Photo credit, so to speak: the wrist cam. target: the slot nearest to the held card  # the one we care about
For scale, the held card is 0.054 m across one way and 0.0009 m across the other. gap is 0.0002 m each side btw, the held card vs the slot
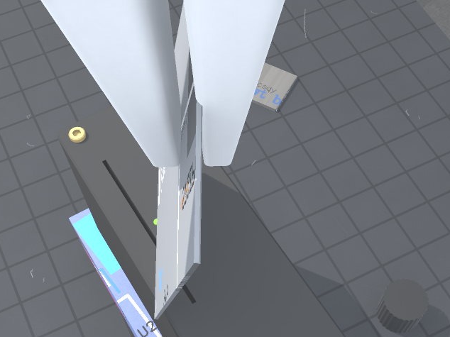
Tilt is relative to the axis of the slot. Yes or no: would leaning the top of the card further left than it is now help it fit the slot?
yes

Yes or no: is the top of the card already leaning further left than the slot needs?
no

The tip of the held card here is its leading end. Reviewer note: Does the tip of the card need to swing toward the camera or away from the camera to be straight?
The tip needs to swing 17.5° toward the camera.

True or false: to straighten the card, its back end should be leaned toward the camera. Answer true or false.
false

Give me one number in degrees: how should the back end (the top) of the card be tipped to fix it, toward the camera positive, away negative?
-17.5°

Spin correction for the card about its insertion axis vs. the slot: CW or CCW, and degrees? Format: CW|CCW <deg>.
CCW 30.6

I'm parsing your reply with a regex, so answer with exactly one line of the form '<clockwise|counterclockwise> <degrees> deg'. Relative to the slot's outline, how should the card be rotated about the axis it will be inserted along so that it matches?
counterclockwise 30.6 deg

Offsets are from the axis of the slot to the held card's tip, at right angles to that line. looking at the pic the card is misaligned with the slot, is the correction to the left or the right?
to the left

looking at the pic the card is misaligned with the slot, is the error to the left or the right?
to the right

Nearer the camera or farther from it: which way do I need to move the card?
Farther from it.
